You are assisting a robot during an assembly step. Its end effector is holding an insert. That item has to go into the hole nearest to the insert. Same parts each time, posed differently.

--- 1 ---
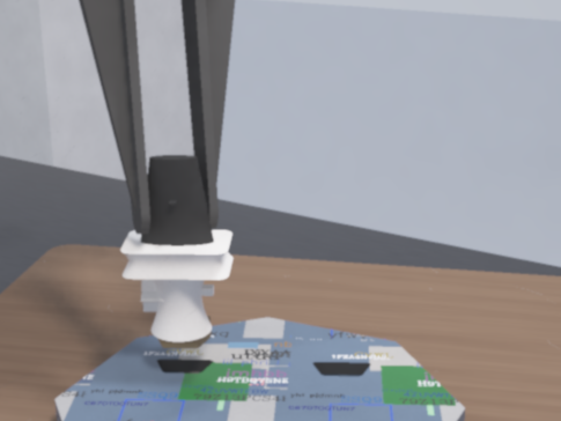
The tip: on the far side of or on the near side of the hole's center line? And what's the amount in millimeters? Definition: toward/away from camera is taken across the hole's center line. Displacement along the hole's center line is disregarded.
near side, 0.3 mm
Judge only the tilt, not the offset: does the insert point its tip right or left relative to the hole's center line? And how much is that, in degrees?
0°
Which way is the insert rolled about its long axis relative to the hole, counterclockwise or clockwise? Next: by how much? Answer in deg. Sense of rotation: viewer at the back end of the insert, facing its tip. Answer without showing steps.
0°
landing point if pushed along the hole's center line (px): x=183, y=366
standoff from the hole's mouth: 10.3 mm

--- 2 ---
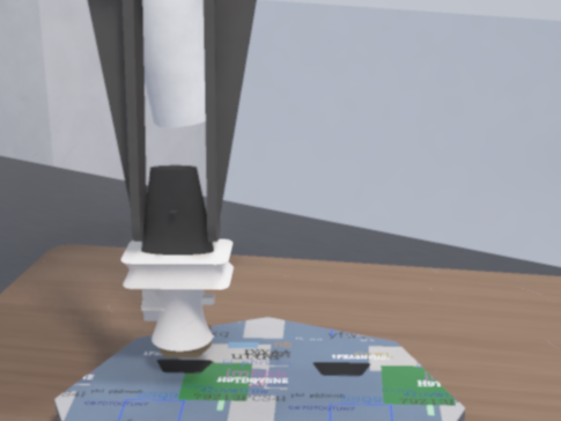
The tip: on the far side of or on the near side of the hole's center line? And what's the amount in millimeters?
0.0 mm
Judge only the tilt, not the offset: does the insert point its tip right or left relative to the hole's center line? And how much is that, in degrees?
0°
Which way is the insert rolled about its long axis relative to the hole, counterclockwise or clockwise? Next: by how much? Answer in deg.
0°
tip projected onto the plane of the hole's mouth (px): x=183, y=366
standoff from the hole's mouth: 6.4 mm

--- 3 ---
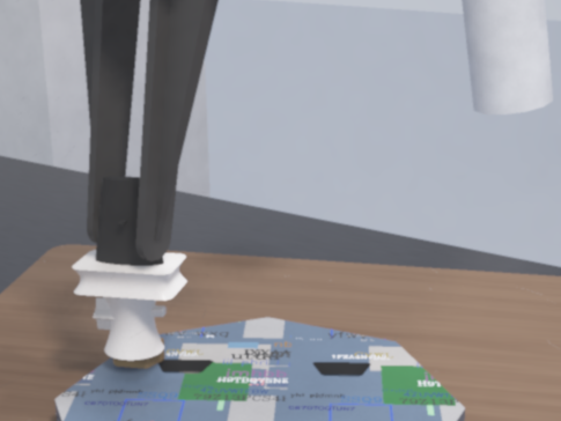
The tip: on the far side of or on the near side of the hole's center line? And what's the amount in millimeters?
far side, 5.0 mm
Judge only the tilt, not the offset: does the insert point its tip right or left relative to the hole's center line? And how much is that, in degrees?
left, 1°
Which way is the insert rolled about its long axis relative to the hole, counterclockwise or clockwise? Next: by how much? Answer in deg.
clockwise, 9°
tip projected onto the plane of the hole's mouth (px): x=135, y=363
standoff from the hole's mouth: 0.5 mm
